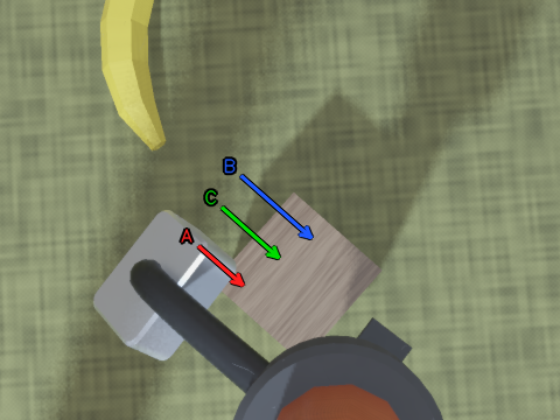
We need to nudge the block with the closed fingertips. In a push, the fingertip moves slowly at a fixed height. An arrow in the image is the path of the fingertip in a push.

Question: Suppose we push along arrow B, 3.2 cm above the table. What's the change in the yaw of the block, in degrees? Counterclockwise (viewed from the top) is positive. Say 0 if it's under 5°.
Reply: -16
